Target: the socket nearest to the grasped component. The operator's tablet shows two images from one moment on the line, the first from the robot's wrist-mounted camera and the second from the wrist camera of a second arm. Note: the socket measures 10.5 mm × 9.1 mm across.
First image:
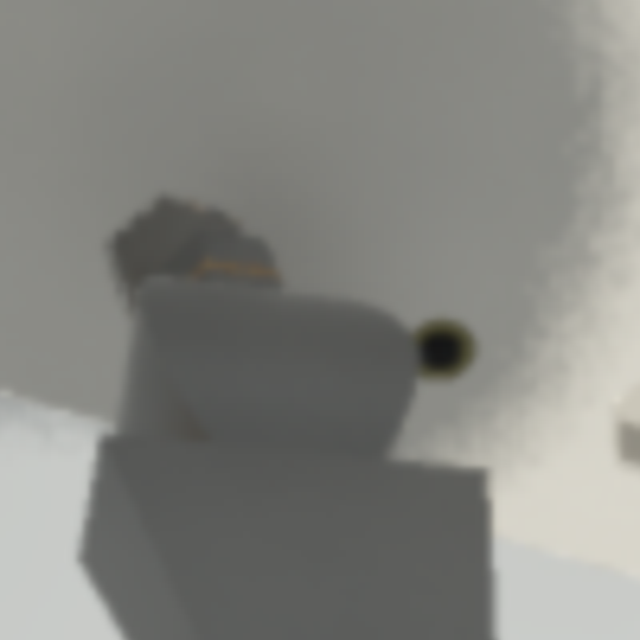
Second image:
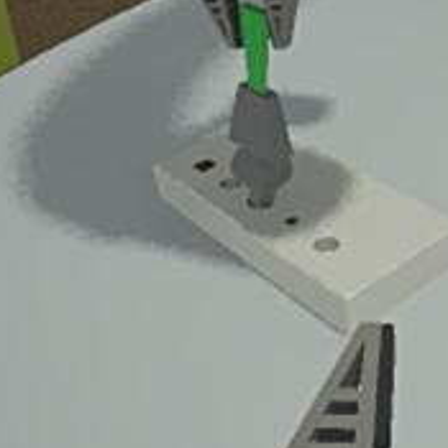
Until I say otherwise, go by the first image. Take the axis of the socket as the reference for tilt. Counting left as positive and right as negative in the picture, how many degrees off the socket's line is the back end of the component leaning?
-8.2°
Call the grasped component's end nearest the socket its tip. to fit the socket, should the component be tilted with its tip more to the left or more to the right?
right
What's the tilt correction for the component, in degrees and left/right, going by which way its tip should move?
8.2° right
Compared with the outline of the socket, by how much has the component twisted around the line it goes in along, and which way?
Anticlockwise, 7.0°.
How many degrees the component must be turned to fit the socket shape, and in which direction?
7.0° clockwise
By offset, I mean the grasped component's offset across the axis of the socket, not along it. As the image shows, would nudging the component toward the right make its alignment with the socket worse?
Yes
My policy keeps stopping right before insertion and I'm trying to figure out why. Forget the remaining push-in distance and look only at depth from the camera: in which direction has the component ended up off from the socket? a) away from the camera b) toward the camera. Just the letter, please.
a
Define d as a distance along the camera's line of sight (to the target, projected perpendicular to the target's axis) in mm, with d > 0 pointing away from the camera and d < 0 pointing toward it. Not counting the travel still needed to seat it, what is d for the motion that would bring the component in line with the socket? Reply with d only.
-0.9
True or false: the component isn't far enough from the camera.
False
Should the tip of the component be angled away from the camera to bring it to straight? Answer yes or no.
yes
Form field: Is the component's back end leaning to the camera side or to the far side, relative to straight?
The back end leans 2.5° to the far side.
